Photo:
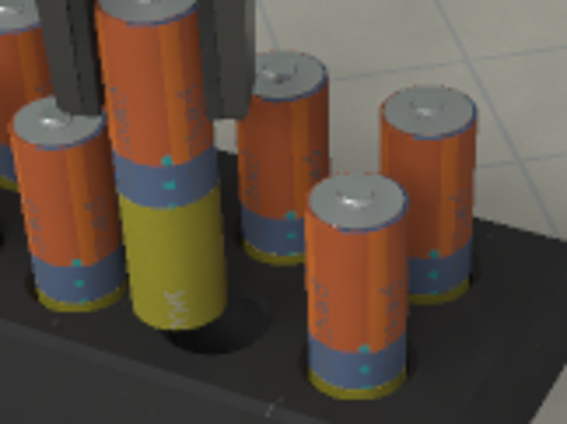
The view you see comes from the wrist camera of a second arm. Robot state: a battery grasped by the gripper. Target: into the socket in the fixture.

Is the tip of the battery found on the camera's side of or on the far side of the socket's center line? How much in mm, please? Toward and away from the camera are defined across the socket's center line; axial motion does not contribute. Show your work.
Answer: Lower end at (180, 301), socket at (215, 317)
Gap along the axis ≈ 5.3 mm
Pushed straight in, it lands at (183, 329)
Its miss has a component of 9.1 px towards the camera
Scale that way ≈ 4.16 px/mm
Offset = 9.1 / 4.16 = 2.2 mm
Answer: camera's side, 2.2 mm
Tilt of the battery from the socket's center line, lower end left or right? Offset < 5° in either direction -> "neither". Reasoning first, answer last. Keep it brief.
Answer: Lower end at (180, 301)
30 mm back along its center line: (162, 128)
If it were straight, that would be at (163, 128)
The difference has a component of 0.7 px left
At about 7.29 px/mm, that's 0.7 / 7.29 = 0.1 mm
Its back end leans asin(0.1 / 30) = 0° that way
Answer: neither
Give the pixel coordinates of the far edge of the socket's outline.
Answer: (212, 286)
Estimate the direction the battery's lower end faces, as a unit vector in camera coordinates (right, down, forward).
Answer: [0.04, 0.69, 0.72]
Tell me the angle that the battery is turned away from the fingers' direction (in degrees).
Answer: 0°
